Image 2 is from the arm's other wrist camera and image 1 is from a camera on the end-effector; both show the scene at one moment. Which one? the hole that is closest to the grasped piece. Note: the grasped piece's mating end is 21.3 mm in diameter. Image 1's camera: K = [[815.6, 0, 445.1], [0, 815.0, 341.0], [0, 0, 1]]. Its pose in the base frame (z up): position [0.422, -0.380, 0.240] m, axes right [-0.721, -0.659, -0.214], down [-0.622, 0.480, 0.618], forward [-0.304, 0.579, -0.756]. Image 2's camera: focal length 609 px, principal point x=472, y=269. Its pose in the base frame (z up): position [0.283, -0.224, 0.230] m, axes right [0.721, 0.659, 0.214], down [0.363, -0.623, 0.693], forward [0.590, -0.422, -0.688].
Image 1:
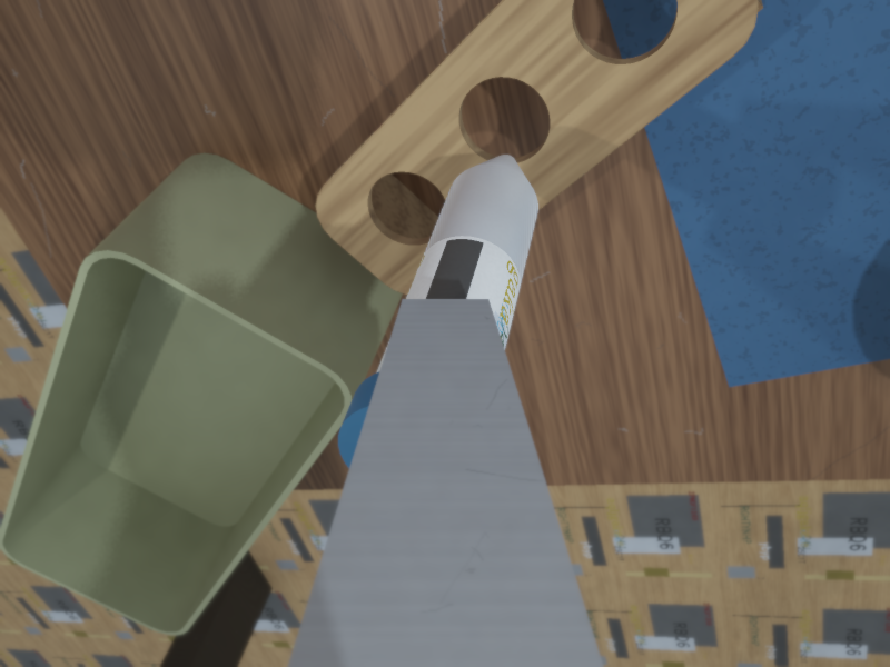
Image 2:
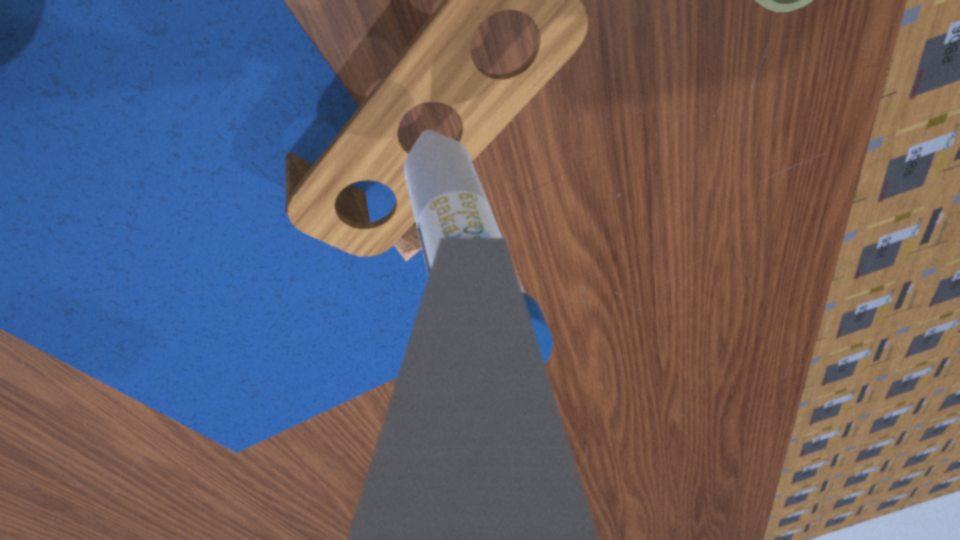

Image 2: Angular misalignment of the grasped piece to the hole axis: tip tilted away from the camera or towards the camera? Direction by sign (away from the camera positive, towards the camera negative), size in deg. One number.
3
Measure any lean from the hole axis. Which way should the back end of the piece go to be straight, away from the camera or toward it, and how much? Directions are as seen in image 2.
Away from the camera, 3 degrees.
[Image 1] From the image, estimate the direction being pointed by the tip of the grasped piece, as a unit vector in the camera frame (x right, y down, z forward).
[0.21, -0.66, 0.72]
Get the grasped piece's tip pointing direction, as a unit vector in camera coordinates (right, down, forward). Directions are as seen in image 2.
[-0.21, -0.66, 0.72]
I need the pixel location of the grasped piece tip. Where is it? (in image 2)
x=427, y=136
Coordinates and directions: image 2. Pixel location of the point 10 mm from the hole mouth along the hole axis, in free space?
x=435, y=147
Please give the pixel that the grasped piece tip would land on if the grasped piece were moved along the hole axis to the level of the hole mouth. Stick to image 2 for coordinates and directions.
x=422, y=118
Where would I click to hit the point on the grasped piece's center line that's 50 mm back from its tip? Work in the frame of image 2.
x=456, y=227
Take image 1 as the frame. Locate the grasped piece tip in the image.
x=505, y=163
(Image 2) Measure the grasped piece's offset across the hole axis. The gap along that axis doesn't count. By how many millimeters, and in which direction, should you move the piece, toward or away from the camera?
6.1 mm away from the camera
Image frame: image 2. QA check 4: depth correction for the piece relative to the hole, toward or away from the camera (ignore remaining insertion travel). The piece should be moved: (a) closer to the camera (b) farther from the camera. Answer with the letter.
b
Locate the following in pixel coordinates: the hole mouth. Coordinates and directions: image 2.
x=430, y=131
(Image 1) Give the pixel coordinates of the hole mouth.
x=504, y=122
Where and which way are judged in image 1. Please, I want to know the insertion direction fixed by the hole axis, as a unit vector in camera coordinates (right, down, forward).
[0.21, -0.62, 0.76]
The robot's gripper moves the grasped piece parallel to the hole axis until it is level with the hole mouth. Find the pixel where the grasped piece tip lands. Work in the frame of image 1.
x=512, y=143
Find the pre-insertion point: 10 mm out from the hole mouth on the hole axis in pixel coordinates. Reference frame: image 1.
x=497, y=138
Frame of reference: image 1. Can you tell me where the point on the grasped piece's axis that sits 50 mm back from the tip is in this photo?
x=467, y=284
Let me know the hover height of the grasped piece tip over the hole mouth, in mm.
11.7 mm
